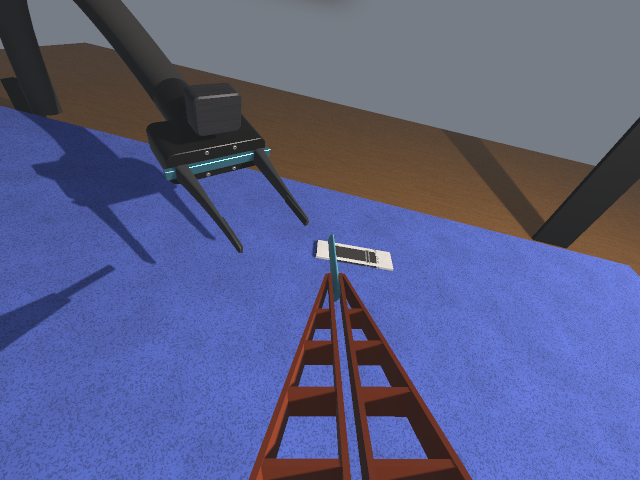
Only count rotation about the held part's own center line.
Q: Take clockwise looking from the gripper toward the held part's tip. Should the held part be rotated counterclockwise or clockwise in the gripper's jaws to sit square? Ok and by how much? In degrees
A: 19 degrees counterclockwise

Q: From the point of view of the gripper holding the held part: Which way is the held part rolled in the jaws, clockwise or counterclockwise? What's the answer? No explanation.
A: Clockwise

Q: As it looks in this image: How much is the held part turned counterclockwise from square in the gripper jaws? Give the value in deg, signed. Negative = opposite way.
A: -19
